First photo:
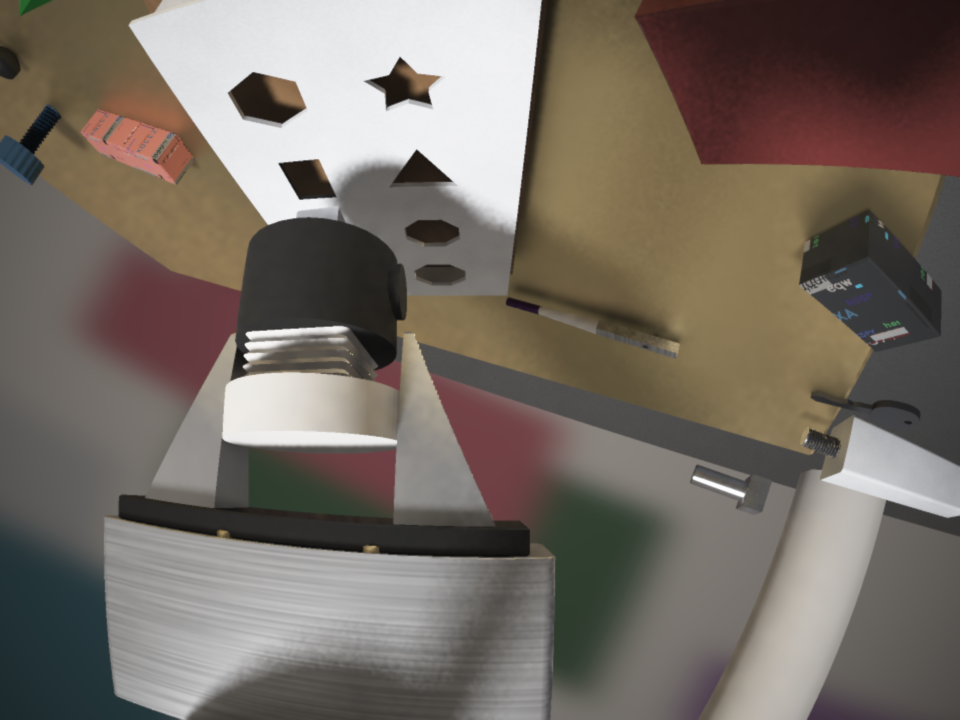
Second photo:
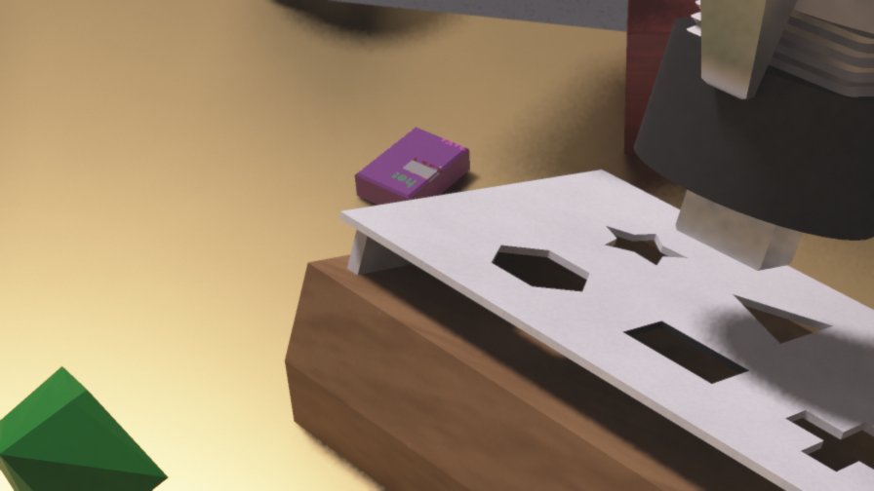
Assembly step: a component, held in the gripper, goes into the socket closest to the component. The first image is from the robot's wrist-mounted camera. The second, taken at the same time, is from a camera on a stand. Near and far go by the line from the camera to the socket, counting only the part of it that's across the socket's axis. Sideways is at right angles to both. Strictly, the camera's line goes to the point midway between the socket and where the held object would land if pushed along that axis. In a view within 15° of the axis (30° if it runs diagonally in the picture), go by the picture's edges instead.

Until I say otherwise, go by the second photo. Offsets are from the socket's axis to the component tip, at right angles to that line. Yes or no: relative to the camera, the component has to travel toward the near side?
Yes

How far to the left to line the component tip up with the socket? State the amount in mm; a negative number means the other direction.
2

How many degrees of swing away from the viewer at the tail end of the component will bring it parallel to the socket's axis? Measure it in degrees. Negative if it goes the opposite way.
-3.0

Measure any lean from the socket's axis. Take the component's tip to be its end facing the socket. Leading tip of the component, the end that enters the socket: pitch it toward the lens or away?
Away

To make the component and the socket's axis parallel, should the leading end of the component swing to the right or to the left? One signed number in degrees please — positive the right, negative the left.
0.4
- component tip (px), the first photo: (327, 225)
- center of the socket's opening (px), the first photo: (308, 180)
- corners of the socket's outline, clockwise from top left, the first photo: (277, 162), (319, 158), (336, 197), (299, 200)
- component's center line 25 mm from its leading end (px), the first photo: (319, 312)
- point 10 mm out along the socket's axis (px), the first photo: (302, 209)
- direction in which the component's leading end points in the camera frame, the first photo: [-0.04, -0.96, 0.27]
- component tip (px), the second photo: (731, 247)
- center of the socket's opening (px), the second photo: (685, 351)
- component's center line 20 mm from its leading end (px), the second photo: (768, 143)
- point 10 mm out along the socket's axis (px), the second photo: (702, 301)
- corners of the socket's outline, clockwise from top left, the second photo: (622, 331), (661, 320), (749, 370), (711, 384)
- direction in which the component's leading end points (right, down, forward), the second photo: [-0.26, 0.91, 0.32]
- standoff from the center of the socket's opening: 18 mm
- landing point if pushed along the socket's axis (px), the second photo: (702, 335)
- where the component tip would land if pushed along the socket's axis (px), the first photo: (336, 172)

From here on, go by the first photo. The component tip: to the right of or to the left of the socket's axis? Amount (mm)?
right, 8 mm

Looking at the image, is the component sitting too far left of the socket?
No
